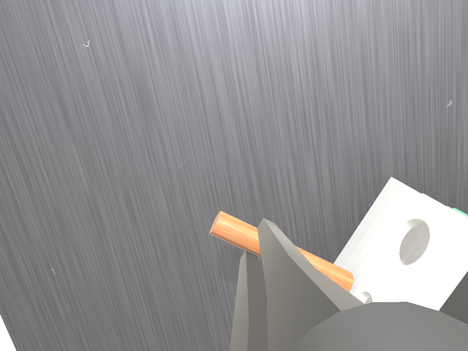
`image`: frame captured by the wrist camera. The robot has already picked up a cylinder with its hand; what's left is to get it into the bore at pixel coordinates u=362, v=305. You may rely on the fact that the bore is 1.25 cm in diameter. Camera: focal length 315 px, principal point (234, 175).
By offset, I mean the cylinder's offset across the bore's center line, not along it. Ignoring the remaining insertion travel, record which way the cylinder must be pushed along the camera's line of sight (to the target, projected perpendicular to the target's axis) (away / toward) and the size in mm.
Toward, 16 mm
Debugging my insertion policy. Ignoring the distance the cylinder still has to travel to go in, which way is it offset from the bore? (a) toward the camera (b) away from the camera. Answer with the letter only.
b
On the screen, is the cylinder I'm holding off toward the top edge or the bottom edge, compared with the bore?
top
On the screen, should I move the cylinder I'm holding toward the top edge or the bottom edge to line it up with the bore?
bottom
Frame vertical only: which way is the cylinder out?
Toward the top
